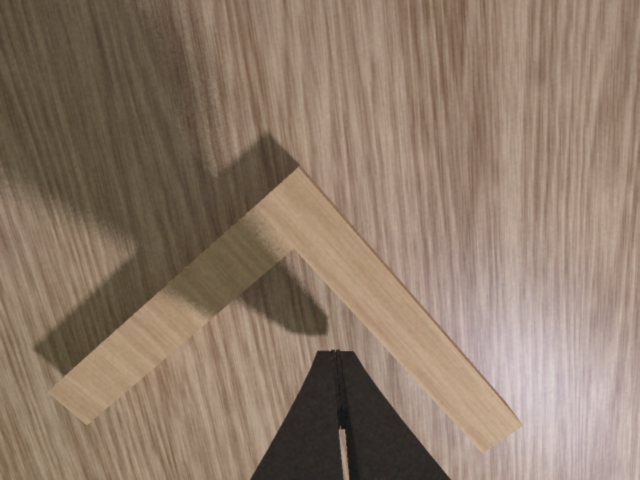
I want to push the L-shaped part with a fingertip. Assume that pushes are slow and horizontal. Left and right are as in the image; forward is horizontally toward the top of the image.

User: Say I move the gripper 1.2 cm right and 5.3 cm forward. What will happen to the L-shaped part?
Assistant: It slides, and turns counterclockwise by about 20° (seen from above).

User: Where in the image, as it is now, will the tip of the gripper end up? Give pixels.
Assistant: [368, 227]

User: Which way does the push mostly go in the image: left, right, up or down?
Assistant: up

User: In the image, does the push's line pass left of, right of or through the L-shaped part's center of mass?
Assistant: Right of it

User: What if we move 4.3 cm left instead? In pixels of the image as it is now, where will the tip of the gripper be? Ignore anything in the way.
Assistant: [225, 358]
